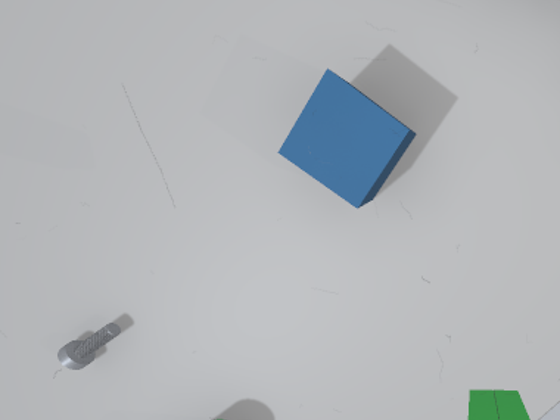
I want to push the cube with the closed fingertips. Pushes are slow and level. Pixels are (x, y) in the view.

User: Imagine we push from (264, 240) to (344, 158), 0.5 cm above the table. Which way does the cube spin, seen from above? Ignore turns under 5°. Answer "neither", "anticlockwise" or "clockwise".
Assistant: neither
